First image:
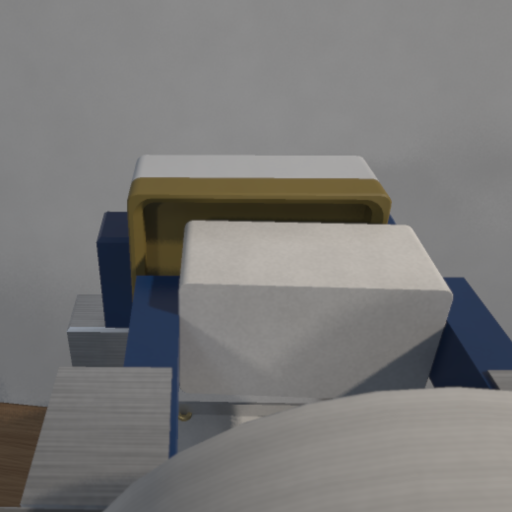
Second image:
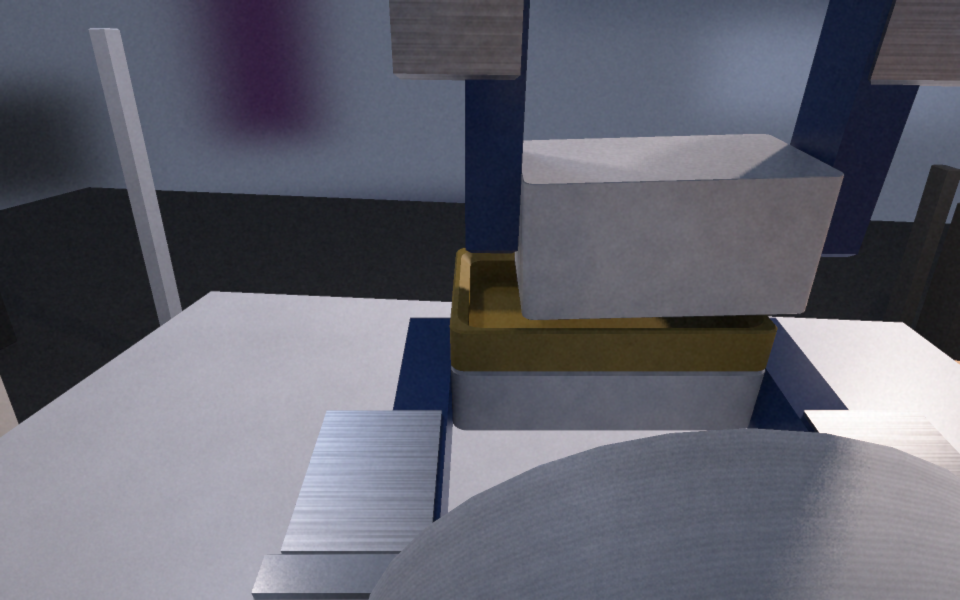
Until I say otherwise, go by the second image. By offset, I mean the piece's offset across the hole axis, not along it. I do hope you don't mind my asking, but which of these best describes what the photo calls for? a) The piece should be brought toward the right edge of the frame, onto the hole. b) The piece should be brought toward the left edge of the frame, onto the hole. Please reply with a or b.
b
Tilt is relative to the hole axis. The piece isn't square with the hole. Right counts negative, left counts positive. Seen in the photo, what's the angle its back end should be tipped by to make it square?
-1.6°
